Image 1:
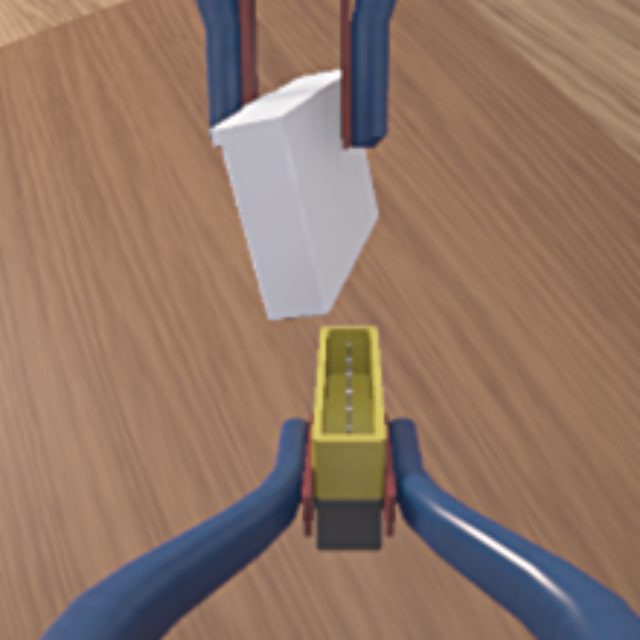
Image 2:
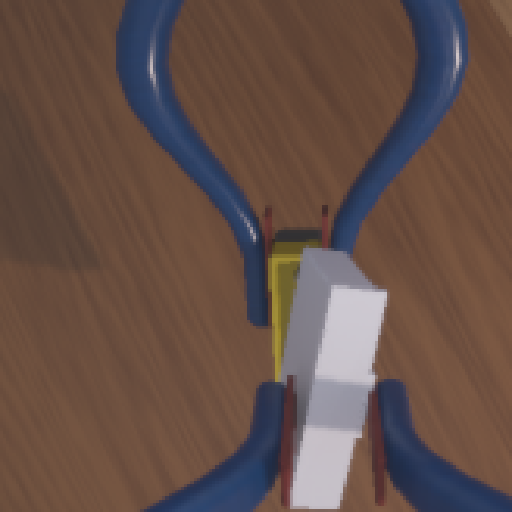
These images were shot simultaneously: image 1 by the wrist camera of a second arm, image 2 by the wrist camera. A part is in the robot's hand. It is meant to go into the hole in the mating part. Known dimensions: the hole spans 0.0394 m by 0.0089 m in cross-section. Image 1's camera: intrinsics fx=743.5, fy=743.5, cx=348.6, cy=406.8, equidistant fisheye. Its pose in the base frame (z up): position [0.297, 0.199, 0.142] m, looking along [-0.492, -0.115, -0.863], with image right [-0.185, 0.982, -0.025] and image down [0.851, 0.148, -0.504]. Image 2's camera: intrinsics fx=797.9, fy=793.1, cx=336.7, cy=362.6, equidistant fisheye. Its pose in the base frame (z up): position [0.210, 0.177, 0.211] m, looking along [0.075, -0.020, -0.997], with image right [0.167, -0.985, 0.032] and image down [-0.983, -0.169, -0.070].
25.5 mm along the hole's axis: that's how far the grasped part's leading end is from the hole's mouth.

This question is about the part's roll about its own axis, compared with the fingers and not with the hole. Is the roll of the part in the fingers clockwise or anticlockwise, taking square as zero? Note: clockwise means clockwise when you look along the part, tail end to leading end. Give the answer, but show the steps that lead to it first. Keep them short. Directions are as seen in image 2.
Across its leading end, its midline runs from x=285, y=343 to x=328, y=347
Square in the fingers, that would run from x=285, y=347 to x=328, y=343
So it's rolled about 12° clockwise
Answer: Clockwise

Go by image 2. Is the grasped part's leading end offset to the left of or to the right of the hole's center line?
Right

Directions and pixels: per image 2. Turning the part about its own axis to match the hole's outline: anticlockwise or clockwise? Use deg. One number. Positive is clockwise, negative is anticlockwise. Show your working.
Across its leading end, its midline runs from x=285, y=343 to x=328, y=347
Matched to the hole, that would run from x=285, y=347 to x=328, y=343
So it's rolled about 12° clockwise
Answer: -12

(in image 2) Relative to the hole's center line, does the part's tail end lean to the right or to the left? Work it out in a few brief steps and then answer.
Leading end at x=306, y=345
20 mm back along its center line: x=328, y=389
If it were straight, that would be at x=304, y=392
The difference has a component of 23.5 px to the right
At about 5.88 px/mm, that's 23.5 / 5.88 = 4.0 mm
Its tail end leans asin(4.0 / 20) = 12° that way, so its leading end points to the left
Answer: Right

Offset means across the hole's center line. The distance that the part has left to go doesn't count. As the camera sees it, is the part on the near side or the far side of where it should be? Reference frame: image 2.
the near side

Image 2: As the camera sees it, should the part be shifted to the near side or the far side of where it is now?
the far side

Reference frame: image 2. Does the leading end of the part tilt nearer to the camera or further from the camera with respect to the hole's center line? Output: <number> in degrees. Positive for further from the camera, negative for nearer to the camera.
2

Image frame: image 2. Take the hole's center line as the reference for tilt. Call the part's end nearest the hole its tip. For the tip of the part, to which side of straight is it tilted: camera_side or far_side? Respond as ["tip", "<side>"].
["tip", "far_side"]
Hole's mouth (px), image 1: x=349, y=375
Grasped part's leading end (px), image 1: x=331, y=261
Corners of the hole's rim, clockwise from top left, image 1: x=327, y=329, x=371, y=329, x=377, y=435, x=320, y=435
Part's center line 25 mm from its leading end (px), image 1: x=294, y=101
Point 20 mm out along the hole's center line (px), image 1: x=349, y=270
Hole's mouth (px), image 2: x=298, y=343
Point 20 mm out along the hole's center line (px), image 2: x=295, y=382
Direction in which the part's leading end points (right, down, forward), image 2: [-0.22, -0.40, 0.89]
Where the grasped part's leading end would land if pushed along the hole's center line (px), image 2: x=309, y=300
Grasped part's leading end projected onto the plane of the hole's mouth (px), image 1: x=332, y=405

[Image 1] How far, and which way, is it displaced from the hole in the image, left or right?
2.8 mm left
